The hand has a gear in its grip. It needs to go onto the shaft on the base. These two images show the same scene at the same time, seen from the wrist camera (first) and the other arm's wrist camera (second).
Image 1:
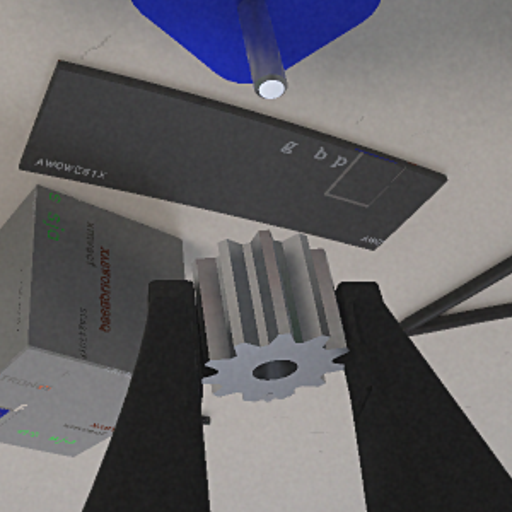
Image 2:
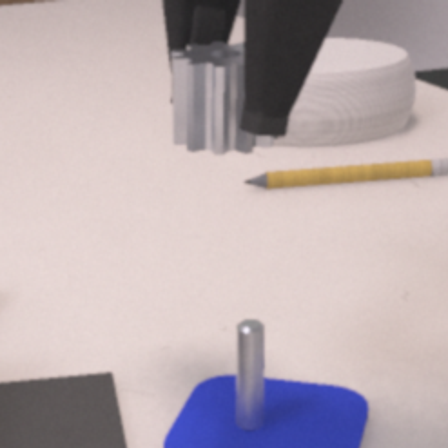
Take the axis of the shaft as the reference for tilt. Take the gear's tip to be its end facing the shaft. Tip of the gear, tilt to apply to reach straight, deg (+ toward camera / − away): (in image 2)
2.3°
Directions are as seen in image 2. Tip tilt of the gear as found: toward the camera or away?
As found, the tip is tilted 2.3° away from the camera.
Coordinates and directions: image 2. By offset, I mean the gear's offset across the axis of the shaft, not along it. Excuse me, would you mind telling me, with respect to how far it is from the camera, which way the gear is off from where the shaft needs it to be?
Too far from the camera
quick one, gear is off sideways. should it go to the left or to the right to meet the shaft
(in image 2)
to the right
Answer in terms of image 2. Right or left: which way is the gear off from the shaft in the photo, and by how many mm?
Left, 6 mm
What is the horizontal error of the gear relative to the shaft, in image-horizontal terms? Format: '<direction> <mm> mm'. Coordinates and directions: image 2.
left 6 mm
